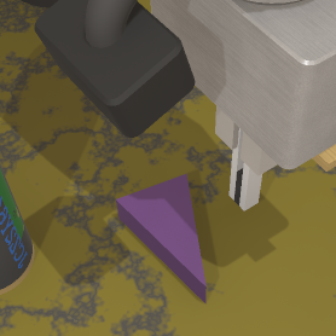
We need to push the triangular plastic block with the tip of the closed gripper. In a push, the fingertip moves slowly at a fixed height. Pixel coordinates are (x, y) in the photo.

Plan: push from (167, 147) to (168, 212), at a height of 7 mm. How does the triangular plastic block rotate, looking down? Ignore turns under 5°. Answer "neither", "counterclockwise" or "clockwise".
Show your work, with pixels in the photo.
In the photo, it goes mostly down.
The center of mass is at (169, 227).
The push's line passes through the center of mass.
Pushing down, through the center of mass, slides it with almost no turn.
Answer: neither
